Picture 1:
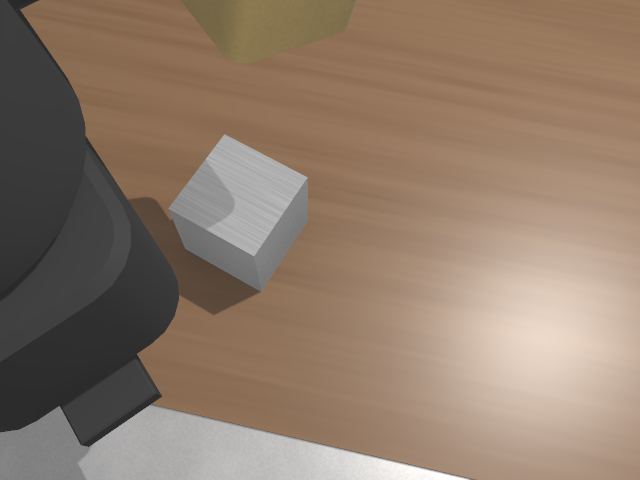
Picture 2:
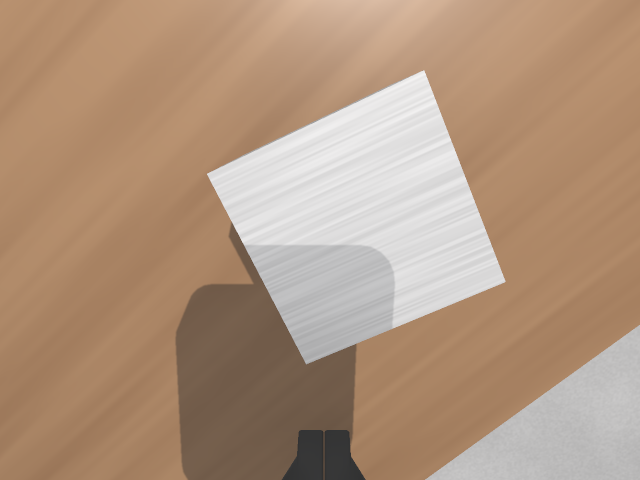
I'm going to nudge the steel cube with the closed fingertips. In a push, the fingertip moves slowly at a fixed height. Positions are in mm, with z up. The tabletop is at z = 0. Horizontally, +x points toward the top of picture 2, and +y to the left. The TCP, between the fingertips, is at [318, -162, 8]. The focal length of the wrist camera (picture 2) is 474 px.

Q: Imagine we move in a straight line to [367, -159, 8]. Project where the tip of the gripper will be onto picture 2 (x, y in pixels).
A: [307, 232]

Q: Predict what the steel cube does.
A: It slides, and turns clockwise by about 25° (seen from above).

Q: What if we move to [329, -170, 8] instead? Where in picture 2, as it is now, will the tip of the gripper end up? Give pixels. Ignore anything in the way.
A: [360, 407]
